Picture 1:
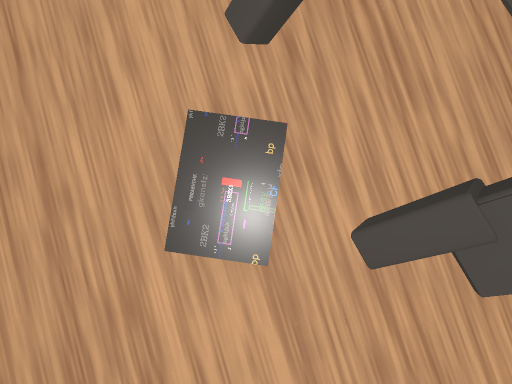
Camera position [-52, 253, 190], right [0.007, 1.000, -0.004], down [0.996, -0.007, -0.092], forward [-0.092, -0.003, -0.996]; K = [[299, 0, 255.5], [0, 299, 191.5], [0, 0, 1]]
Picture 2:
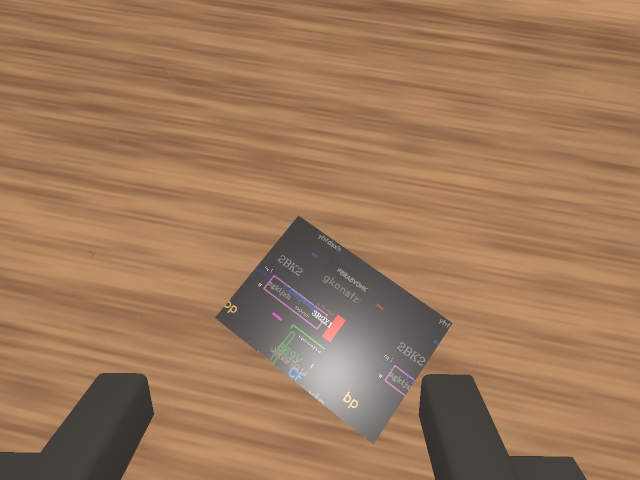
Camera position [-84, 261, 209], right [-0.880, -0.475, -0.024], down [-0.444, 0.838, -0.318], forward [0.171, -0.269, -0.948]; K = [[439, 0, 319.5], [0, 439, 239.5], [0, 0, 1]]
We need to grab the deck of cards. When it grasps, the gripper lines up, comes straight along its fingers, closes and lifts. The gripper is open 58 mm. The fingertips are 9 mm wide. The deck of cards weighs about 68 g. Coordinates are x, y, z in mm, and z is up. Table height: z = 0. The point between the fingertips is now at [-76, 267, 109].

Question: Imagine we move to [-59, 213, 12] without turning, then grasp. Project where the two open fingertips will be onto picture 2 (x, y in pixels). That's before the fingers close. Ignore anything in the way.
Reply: [268, 264] and [393, 264]

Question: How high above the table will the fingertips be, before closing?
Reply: 12 mm

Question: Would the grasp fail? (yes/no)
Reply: yes

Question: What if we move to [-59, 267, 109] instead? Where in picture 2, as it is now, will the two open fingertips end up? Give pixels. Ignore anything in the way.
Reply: [89, 356] and [348, 357]

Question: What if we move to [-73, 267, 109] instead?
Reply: [140, 388] and [407, 389]

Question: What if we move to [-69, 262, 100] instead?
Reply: [155, 360] and [395, 360]

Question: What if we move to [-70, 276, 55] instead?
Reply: [183, 407] and [359, 408]
